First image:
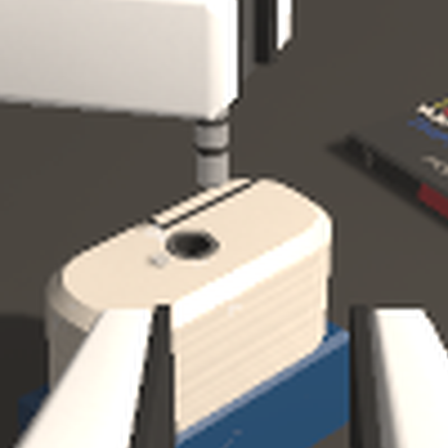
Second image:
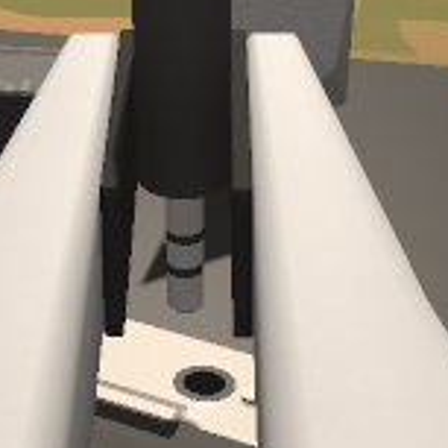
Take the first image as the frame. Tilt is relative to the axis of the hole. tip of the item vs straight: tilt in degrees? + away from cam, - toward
-3°
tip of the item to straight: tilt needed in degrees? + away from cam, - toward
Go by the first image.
+3°
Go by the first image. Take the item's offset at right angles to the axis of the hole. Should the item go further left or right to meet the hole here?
left
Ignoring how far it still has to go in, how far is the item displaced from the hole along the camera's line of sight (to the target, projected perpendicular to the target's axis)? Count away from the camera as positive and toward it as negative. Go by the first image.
+1 mm
